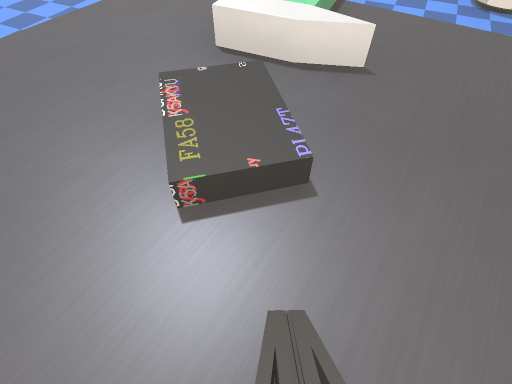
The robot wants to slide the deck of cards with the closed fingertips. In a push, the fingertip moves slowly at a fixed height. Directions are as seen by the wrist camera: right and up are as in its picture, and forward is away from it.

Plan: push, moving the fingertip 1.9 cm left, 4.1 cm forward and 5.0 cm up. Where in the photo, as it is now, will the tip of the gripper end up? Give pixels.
[233, 168]

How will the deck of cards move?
It slides along with almost no turn.
